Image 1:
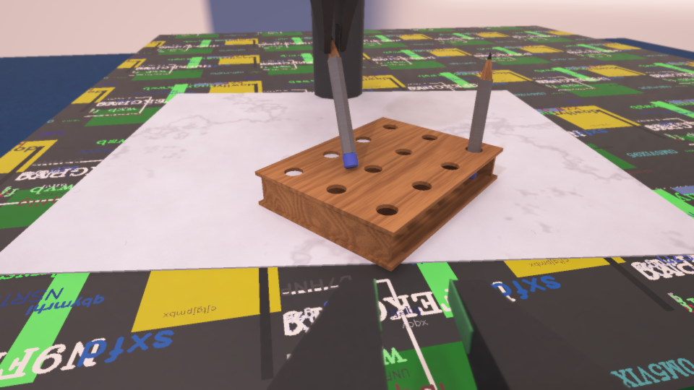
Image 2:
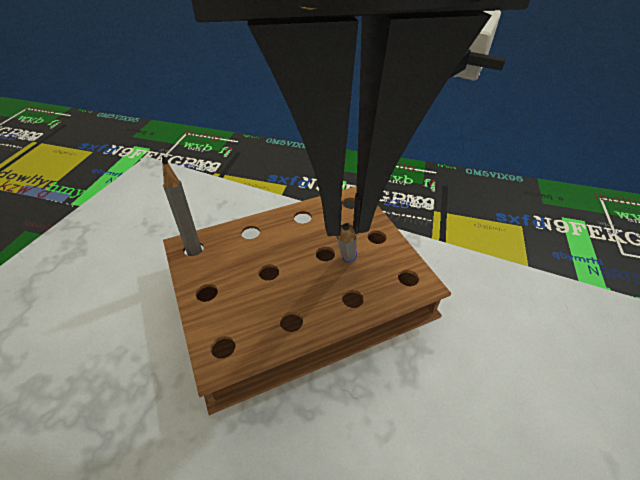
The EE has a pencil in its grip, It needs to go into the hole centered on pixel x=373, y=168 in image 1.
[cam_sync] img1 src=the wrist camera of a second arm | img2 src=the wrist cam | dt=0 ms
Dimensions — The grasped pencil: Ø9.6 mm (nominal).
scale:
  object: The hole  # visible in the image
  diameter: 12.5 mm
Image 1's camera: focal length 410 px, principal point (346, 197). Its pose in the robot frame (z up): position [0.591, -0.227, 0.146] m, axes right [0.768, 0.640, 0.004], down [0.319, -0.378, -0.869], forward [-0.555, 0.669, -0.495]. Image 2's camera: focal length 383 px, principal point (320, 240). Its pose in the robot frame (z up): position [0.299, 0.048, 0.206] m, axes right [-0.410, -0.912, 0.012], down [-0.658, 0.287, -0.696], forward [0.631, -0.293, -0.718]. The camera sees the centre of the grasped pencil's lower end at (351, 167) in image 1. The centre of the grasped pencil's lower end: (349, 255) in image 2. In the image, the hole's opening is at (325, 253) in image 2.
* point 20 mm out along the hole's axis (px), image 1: (374, 140)
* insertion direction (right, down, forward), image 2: [-0.01, 0.70, 0.72]
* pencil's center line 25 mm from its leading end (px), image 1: (345, 131)
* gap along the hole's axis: 2 mm
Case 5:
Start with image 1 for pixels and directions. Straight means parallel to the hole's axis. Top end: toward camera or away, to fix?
toward
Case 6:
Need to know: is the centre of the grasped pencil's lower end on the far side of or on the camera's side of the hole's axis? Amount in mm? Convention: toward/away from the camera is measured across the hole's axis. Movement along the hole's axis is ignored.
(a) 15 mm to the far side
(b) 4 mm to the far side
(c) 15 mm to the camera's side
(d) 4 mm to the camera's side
d
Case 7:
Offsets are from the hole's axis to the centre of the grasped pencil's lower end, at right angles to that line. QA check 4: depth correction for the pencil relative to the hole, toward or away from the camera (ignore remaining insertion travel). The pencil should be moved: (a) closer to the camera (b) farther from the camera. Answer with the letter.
b
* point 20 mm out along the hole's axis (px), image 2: (326, 231)
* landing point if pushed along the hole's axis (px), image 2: (348, 257)
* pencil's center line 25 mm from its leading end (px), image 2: (348, 249)
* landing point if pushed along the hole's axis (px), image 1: (351, 170)
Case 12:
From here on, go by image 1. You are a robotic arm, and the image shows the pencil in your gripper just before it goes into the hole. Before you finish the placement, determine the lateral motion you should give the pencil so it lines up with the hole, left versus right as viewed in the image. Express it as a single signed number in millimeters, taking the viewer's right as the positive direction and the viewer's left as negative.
+15 mm
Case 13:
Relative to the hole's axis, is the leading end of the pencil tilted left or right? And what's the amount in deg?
10° right
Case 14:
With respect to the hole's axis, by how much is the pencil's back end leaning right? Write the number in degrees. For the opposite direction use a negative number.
-10
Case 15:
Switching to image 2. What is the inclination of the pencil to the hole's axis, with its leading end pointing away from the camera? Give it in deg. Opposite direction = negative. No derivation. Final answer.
35
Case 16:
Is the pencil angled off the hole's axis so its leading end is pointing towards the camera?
no
